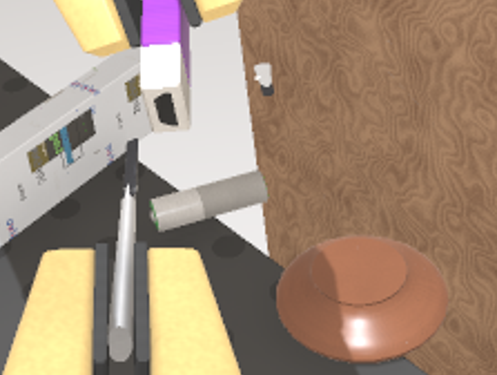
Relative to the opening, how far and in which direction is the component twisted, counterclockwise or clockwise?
It's twisted 10° clockwise.

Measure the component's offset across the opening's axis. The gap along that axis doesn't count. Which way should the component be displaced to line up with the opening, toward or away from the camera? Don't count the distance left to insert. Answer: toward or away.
toward

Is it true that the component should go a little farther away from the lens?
No

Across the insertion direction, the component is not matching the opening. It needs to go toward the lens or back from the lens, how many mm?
Toward the lens, 8.7 mm.

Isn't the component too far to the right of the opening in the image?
No

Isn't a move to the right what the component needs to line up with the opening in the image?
Yes
